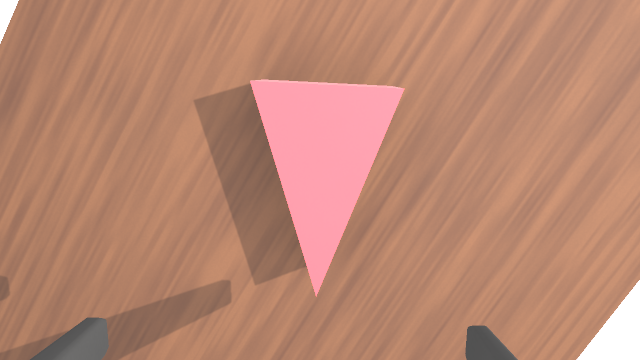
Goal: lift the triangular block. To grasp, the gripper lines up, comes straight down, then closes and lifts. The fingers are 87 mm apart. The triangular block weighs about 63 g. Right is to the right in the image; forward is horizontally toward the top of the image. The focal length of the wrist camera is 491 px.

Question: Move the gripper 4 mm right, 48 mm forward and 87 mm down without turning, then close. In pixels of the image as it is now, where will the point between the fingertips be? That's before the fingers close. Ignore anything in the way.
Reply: (314, 110)

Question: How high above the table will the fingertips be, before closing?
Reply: 9 mm

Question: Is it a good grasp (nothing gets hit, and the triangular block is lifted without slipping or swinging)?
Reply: Yes.

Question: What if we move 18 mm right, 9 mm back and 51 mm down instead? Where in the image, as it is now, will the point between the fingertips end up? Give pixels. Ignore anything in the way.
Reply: (351, 284)

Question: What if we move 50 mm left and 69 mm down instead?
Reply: (172, 240)

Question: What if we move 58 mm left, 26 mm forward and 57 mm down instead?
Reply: (133, 181)
